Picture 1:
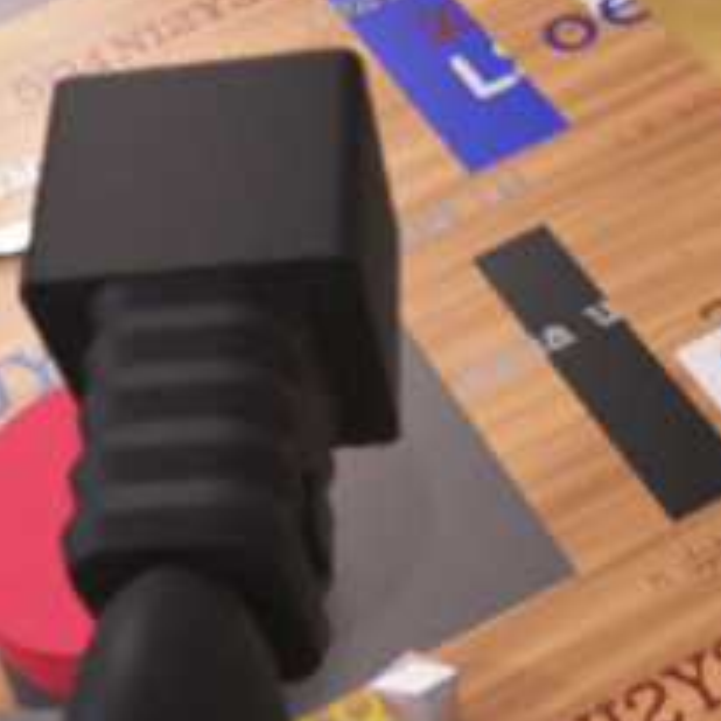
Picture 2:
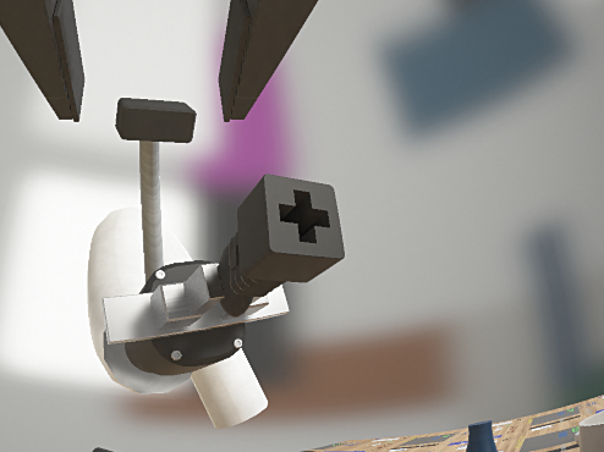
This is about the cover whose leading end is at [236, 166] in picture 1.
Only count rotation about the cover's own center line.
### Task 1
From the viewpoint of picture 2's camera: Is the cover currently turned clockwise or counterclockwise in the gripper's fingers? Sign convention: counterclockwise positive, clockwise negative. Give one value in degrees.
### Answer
-14

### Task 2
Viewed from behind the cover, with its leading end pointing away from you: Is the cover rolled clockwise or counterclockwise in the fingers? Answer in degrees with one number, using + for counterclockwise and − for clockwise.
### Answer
14

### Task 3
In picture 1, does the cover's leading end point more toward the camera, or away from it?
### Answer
Away

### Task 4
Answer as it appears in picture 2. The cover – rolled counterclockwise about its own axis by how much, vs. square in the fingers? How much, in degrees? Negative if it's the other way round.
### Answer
-14

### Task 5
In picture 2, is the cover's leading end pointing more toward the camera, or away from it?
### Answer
Toward
